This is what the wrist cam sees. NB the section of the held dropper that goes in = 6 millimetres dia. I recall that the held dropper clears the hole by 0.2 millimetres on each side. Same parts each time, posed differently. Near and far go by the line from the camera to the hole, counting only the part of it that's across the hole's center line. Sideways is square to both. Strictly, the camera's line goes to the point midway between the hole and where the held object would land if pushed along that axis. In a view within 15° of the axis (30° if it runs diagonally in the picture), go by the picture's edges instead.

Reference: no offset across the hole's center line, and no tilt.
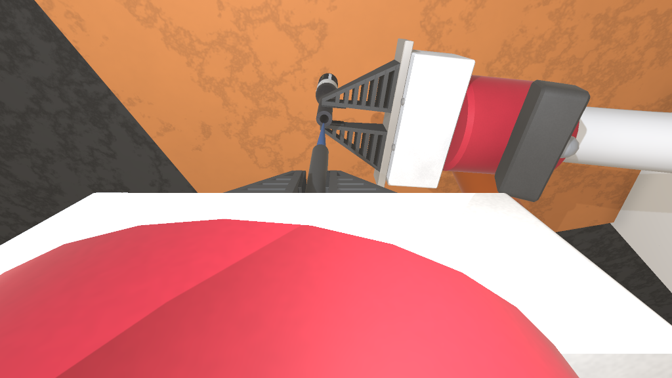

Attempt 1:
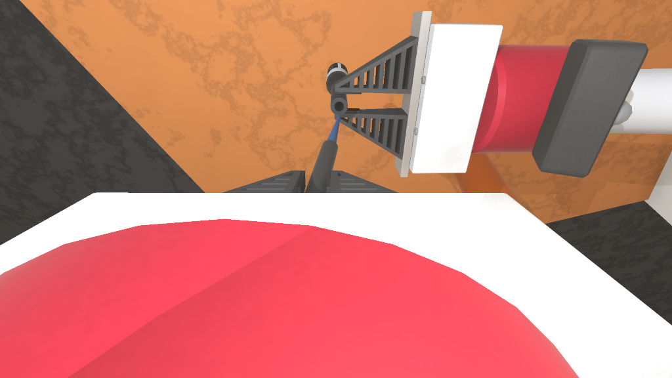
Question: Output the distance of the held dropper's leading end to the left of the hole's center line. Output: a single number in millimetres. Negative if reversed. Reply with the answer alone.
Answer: -0.2
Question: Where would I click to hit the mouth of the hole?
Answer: (339, 106)
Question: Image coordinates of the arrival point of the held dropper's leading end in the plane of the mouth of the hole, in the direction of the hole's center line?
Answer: (339, 114)
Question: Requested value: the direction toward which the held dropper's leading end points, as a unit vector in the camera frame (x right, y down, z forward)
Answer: [0.12, -0.56, 0.82]

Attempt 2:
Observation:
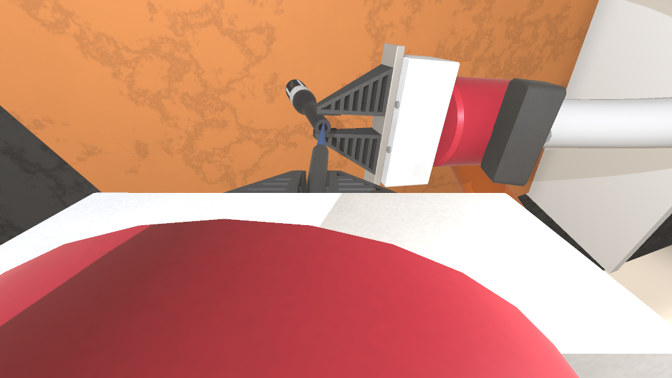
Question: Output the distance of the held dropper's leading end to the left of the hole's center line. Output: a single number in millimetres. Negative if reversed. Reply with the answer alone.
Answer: -0.2
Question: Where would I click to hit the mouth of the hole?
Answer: (323, 127)
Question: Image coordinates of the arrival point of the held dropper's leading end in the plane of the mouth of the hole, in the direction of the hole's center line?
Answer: (323, 123)
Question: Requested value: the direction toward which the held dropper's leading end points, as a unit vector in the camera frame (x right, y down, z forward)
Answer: [0.00, -0.50, 0.87]

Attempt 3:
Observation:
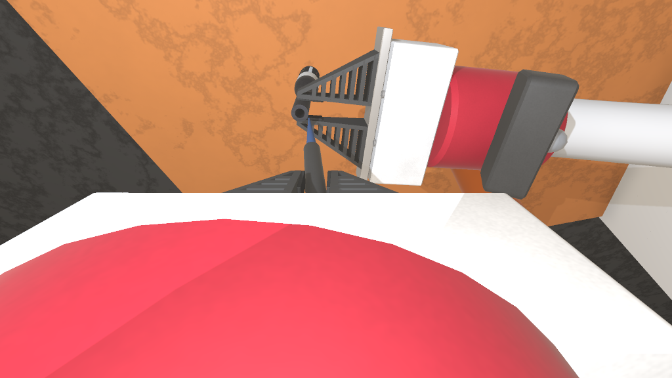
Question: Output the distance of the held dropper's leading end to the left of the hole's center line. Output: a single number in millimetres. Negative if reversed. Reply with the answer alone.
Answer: -6.6
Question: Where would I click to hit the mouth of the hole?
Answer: (299, 113)
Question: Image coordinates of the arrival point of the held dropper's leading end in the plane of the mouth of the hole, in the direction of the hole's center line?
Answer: (309, 118)
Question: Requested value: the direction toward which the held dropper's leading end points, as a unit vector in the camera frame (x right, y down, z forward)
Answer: [-0.11, -0.53, 0.84]

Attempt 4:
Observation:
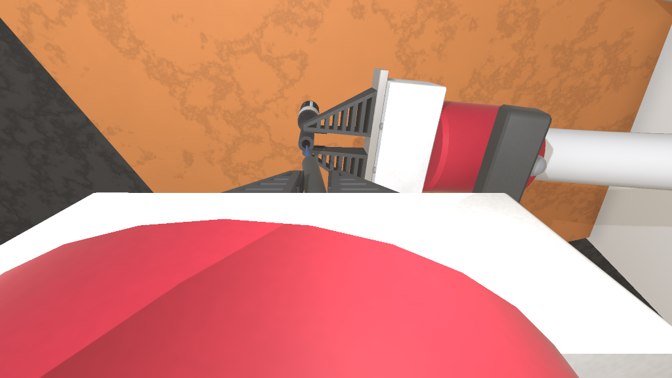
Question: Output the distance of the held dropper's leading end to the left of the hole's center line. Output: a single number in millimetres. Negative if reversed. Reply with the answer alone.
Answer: -0.6
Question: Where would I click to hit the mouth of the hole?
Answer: (306, 144)
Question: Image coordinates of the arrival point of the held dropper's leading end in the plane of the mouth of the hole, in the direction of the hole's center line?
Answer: (307, 141)
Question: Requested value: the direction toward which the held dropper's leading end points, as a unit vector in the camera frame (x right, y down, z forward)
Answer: [-0.13, -0.33, 0.93]

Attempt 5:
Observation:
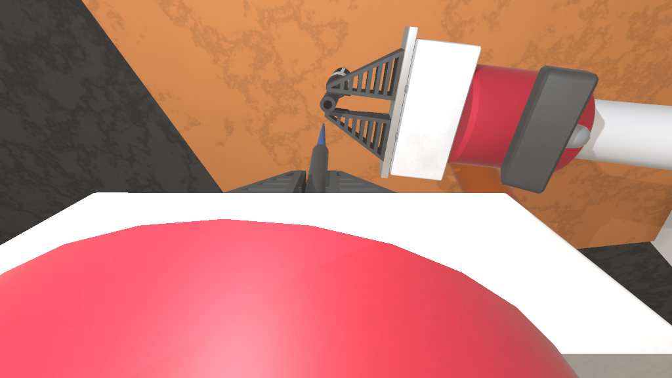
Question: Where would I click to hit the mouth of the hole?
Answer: (327, 104)
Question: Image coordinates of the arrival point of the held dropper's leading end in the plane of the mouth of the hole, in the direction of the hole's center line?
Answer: (327, 116)
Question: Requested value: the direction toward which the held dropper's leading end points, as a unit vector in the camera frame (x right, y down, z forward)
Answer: [0.00, -0.50, 0.87]

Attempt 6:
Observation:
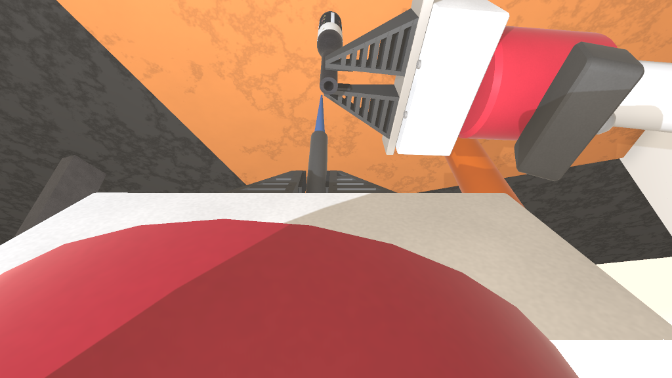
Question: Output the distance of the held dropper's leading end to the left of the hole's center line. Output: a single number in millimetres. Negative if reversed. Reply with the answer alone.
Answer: 4.2
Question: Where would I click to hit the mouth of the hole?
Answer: (328, 86)
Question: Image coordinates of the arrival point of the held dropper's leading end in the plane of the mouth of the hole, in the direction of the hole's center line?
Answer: (321, 95)
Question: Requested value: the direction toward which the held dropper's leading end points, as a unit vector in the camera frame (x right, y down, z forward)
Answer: [-0.01, -0.68, 0.73]

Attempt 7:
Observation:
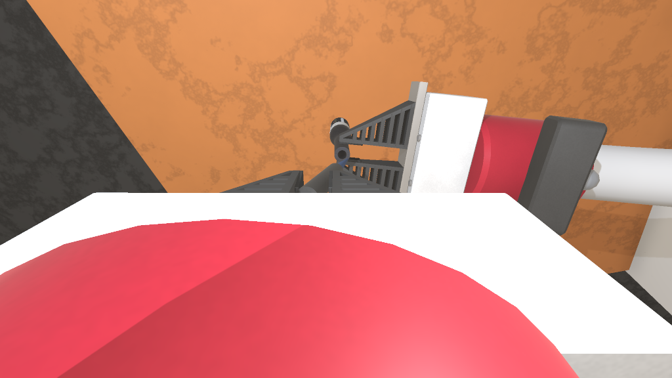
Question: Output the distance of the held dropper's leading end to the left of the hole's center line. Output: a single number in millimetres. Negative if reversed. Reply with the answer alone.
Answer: -3.7
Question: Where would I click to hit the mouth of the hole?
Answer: (342, 154)
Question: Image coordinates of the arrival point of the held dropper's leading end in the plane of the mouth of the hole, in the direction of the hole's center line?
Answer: (347, 156)
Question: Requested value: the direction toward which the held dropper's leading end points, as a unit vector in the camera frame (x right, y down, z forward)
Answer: [0.18, -0.23, 0.96]
